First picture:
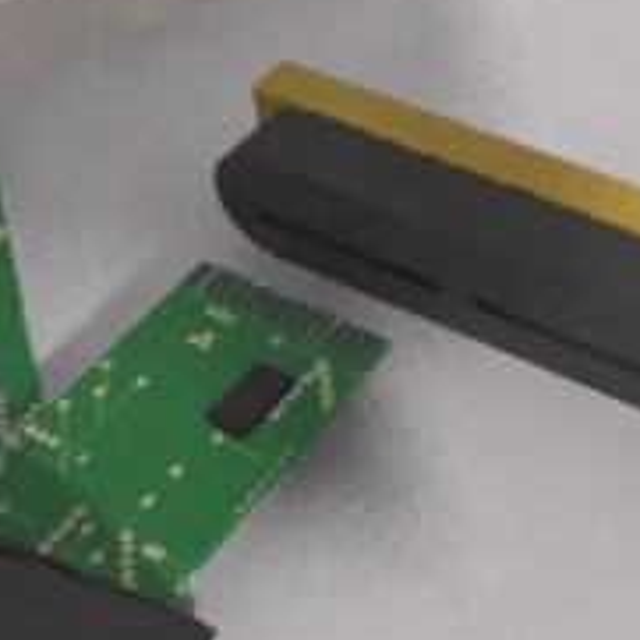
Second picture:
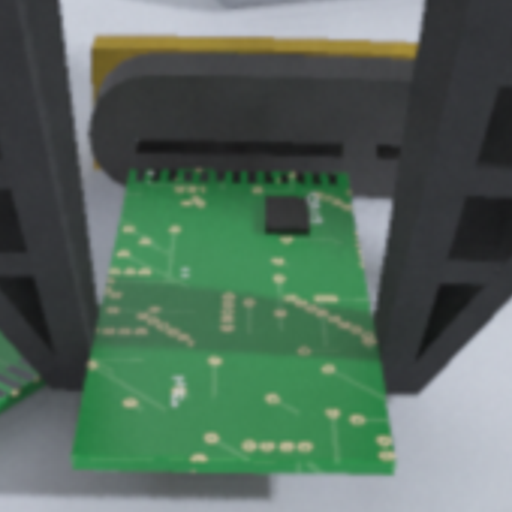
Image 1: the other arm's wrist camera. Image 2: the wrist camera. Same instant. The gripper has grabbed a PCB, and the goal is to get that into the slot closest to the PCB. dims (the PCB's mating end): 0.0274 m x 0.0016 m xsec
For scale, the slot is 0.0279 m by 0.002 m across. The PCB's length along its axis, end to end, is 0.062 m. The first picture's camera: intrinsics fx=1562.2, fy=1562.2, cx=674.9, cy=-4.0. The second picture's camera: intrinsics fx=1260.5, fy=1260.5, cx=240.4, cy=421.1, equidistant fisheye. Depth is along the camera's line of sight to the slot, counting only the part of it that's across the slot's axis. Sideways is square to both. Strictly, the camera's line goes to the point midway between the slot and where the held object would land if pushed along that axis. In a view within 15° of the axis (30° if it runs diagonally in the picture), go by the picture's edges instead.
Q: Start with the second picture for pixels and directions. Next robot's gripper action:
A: It's lined up and straight, so guide it straight in.
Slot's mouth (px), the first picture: (345, 250)
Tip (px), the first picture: (295, 302)
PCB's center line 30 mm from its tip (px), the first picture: (112, 493)
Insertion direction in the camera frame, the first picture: [0.46, -0.52, 0.72]
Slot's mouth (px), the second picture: (239, 148)
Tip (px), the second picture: (238, 176)
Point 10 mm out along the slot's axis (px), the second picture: (238, 177)
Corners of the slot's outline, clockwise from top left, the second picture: (134, 139), (343, 143), (343, 157), (135, 153)
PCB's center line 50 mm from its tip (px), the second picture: (234, 389)
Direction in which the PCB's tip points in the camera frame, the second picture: [0.01, -0.56, 0.83]
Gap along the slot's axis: 9.7 mm
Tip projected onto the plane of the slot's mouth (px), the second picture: (239, 148)
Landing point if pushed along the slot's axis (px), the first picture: (345, 250)
